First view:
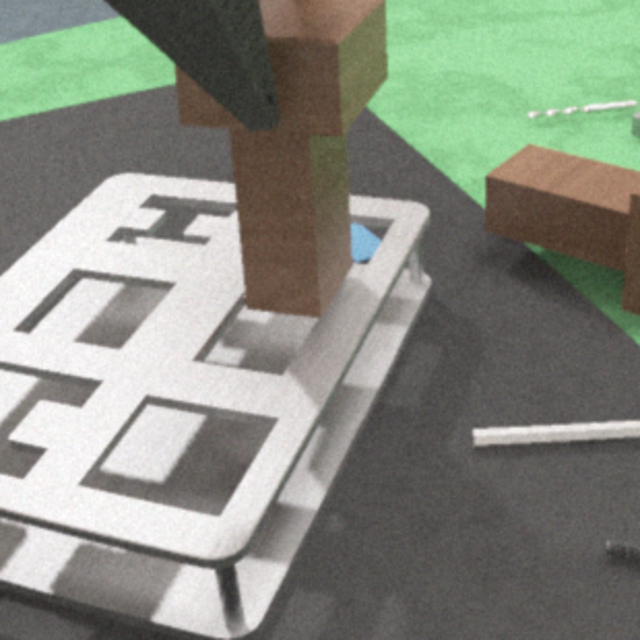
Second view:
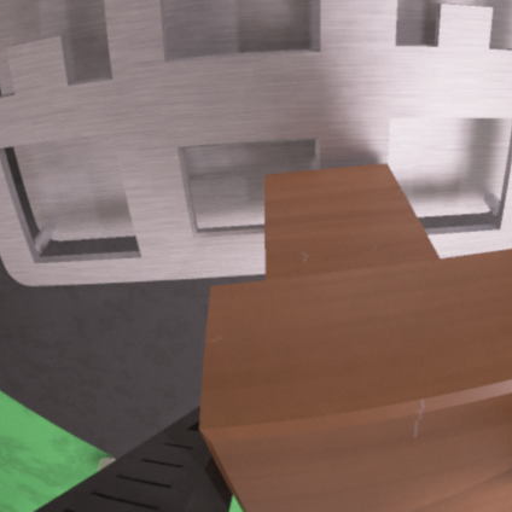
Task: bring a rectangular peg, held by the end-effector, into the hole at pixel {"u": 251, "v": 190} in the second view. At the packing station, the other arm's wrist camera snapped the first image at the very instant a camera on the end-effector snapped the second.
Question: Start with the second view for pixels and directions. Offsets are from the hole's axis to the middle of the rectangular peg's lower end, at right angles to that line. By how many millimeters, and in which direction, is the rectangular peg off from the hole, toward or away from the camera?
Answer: 3.8 mm away from the camera

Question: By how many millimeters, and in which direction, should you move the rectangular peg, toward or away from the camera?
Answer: 3.8 mm toward the camera

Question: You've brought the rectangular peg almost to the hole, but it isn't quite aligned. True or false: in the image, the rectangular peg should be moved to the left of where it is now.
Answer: True

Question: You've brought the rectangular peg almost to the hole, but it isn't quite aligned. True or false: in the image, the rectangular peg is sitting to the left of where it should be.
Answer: False

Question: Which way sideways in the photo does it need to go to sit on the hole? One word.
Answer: left

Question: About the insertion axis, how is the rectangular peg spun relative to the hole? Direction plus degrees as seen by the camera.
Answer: CCW 1.6°

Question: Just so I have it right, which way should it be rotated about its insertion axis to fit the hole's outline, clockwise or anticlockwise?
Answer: Clockwise

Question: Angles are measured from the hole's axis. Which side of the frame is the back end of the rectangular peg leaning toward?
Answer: Right
